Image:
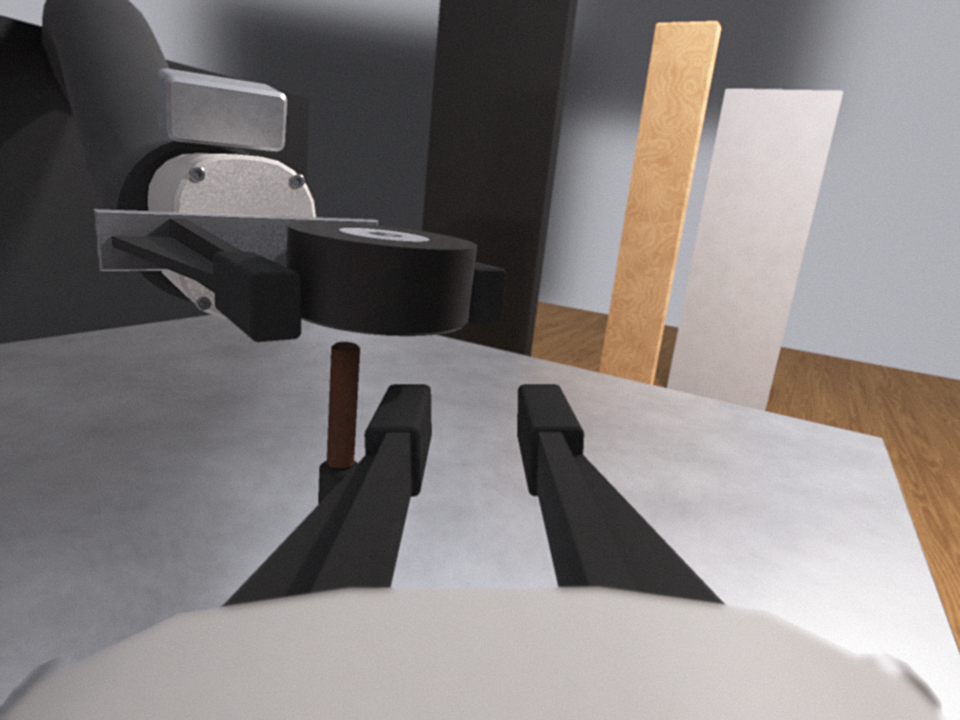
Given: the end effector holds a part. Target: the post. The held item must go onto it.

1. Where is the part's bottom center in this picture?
[378, 312]

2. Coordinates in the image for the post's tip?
[346, 344]

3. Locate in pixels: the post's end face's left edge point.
[334, 343]

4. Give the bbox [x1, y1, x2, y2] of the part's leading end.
[284, 293, 467, 337]

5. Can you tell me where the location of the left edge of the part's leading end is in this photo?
[285, 305]

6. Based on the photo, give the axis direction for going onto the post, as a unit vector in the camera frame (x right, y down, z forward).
[-0.10, 0.96, 0.26]

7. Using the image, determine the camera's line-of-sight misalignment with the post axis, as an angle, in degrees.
75

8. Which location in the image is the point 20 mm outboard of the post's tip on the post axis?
[350, 255]

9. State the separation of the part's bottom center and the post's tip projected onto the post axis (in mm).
7

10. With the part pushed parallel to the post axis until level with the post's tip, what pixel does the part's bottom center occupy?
[376, 342]

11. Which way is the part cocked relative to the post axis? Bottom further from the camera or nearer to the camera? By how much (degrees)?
1° further

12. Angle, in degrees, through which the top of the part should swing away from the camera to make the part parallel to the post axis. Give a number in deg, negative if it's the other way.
+1

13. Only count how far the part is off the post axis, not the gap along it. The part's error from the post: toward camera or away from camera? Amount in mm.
Away from camera, 3 mm.

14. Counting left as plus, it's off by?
-7 mm

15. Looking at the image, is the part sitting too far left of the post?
No
